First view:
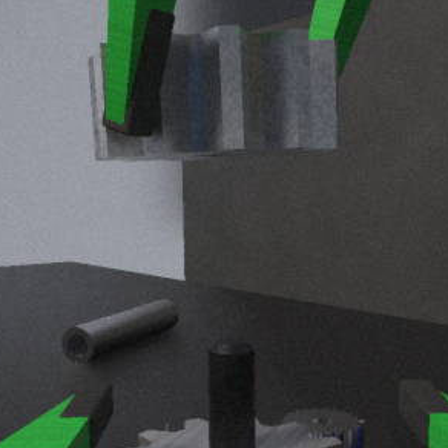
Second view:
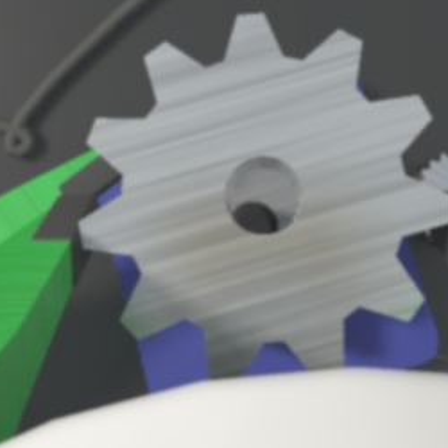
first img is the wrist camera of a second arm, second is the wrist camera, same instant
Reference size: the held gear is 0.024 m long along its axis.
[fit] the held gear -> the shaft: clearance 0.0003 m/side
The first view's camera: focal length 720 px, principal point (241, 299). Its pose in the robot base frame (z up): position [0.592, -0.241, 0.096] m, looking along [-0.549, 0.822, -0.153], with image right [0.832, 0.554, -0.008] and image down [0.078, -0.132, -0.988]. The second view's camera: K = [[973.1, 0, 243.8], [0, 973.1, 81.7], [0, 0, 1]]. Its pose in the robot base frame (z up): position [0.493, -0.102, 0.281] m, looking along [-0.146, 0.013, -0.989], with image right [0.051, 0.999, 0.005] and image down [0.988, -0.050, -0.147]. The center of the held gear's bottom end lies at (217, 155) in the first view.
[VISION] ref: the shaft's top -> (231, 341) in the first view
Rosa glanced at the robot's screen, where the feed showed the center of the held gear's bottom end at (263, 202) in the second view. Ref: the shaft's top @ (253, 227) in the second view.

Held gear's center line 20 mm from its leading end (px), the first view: (213, 69)
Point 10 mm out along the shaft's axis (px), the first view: (230, 300)
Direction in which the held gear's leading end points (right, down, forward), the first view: [0.04, 0.99, 0.16]
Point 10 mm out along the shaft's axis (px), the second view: (253, 227)
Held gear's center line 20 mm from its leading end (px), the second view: (263, 196)
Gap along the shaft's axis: 45.0 mm
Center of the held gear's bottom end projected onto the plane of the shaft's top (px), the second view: (258, 207)
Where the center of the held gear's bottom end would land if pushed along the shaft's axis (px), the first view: (220, 338)
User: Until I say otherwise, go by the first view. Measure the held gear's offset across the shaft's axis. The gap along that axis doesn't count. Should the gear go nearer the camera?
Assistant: Yes
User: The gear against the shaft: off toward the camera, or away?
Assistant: away
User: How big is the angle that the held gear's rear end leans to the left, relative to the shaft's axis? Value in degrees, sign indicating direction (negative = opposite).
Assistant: 2.1
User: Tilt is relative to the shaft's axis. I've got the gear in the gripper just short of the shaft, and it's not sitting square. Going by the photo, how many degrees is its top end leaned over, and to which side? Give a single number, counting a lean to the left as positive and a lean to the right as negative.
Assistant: 2.1°
